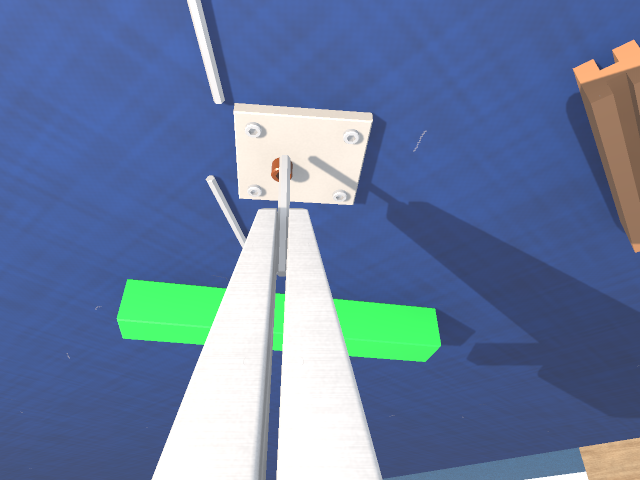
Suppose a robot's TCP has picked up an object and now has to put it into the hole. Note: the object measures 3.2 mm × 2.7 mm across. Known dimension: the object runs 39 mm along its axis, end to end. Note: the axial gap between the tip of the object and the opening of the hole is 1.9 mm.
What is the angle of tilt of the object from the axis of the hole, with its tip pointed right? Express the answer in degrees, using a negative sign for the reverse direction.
-1
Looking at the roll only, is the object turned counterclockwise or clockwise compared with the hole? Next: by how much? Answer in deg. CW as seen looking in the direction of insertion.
Hard to tell from this view: probably between 21° clockwise and 12° counterclockwise. A closer look or another angle would help.
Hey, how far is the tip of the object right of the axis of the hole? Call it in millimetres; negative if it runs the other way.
+0.7
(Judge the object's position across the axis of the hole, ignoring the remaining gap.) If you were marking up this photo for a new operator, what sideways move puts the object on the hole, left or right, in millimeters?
Left, 0.7 mm
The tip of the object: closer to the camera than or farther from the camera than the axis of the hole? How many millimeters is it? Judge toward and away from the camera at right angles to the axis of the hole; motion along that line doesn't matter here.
9.6 mm closer
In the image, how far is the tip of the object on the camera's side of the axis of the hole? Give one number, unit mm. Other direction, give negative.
+9.6
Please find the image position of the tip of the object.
(285, 157)
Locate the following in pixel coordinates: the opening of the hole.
(281, 176)
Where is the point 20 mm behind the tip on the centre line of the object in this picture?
(283, 211)
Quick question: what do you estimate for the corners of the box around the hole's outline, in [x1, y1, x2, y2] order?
[275, 172, 287, 180]
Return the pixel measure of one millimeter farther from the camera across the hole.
2.3
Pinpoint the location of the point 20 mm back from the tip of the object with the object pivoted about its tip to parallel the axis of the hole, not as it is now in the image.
(282, 210)
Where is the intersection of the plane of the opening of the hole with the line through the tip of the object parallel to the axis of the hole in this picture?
(285, 153)
